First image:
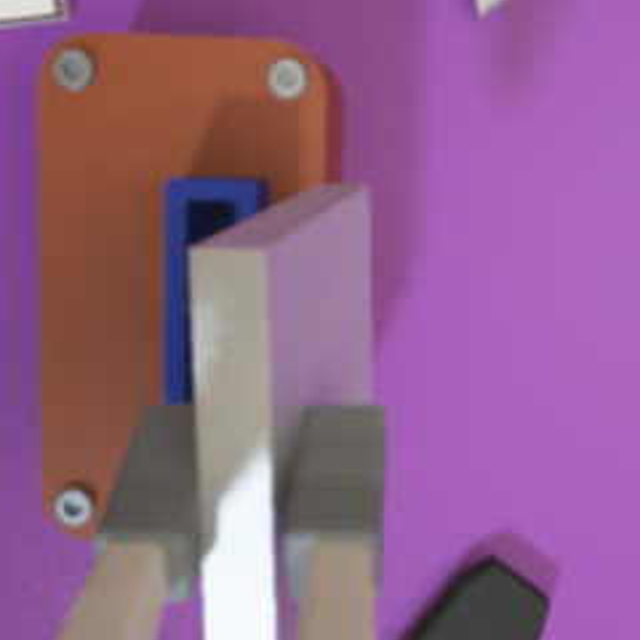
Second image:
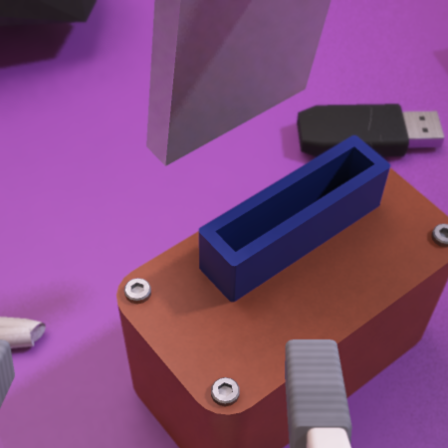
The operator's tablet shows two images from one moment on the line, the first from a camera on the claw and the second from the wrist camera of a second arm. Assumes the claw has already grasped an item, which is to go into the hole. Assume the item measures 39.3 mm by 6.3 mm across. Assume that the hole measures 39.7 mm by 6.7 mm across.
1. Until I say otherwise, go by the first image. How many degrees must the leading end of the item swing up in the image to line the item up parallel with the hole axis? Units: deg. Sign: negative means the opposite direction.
-3
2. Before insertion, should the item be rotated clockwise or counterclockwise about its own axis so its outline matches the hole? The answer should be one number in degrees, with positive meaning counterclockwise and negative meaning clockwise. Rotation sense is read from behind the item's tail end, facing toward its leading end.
-2
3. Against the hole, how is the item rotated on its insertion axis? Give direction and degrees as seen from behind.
Anticlockwise 2°
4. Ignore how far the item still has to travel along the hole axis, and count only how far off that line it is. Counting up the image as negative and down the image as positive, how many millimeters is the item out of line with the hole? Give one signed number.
-3 mm
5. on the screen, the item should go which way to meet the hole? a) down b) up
a
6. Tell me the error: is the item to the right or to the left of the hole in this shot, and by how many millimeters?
To the right, 20 millimeters
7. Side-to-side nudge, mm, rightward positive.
-20 mm
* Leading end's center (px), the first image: (347, 337)
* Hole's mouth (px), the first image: (208, 346)
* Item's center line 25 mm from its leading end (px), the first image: (309, 387)
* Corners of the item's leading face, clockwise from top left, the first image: (320, 183), (369, 184), (373, 485), (326, 483)
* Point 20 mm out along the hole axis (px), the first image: (179, 373)
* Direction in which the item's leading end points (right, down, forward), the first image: [0.10, -0.20, 0.97]
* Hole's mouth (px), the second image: (298, 196)
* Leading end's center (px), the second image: (229, 117)
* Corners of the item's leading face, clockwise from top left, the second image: (146, 147), (286, 72), (305, 89), (165, 167)
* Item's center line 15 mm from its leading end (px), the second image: (239, 63)
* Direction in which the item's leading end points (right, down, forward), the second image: [-0.15, 0.52, 0.84]
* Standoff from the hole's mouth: 10 mm
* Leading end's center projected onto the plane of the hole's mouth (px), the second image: (228, 150)
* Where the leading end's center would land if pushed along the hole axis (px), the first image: (352, 326)
